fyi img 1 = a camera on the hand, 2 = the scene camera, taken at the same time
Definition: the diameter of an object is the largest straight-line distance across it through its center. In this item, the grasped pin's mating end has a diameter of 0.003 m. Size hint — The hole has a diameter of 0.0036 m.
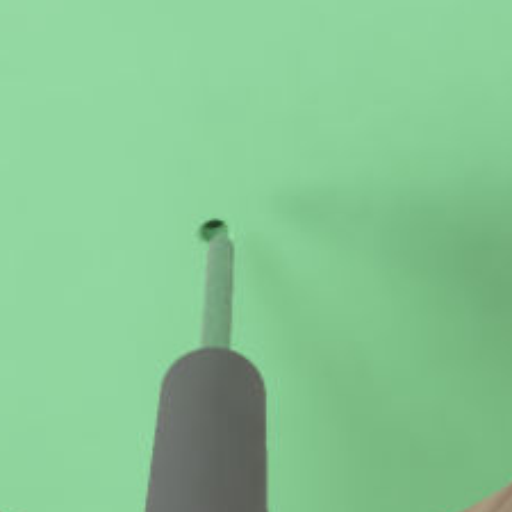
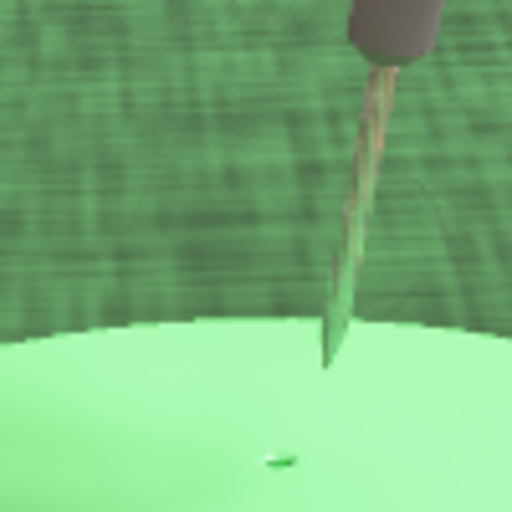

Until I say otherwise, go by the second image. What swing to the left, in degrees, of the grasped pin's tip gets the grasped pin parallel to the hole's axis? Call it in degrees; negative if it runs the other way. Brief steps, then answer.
Tip at (325, 369)
30 mm back along its center line: (375, 117)
If it were straight, that would be at (326, 108)
The difference has a component of 48.7 px to the right
At about 9.13 px/mm, that's 48.7 / 9.13 = 5.3 mm
Its rear end leans asin(5.3 / 30) = 10° that way, so its tip points to the left
Answer: -10

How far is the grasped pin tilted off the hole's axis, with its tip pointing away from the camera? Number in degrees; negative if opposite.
4

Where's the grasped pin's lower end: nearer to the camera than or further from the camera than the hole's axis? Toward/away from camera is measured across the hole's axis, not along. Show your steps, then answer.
The second image: tip at (325, 369), hole at (278, 460)
The first image: tip at (221, 232), hole at (215, 234)
Let g be the gap along the axis, d the offset away from the second image's camera, and s the offset to the right in the second image
s ≈ 5.4 mm
In the second image it looks 10.1 mm out along the axis: 0.94 g + 0.34 d = 10.1
In the first image it looks 0.8 mm across the axis (right is positive): -0.72 d - 0.7 s = 0.8
Solving: g = 13.0 mm, d = -6.4 mm
Answer: Nearer
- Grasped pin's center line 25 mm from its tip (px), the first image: (216, 328)
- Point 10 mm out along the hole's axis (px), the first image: (221, 277)
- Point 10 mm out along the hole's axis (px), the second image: (278, 378)
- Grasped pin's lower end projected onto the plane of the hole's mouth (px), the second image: (325, 478)
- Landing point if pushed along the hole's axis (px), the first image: (214, 178)

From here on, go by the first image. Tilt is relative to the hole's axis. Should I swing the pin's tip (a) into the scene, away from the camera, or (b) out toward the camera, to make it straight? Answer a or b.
b

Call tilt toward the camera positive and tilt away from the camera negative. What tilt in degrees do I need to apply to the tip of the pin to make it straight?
+10°

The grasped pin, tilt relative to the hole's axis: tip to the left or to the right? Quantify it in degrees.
4 degrees right

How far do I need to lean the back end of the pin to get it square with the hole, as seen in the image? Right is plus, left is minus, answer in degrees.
4°
